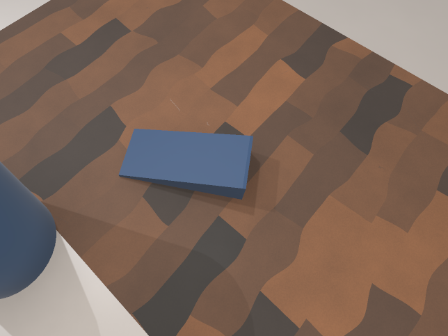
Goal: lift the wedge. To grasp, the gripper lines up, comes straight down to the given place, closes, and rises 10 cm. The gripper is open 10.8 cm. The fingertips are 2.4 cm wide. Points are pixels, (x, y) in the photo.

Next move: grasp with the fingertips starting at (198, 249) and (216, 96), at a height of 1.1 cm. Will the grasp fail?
No.
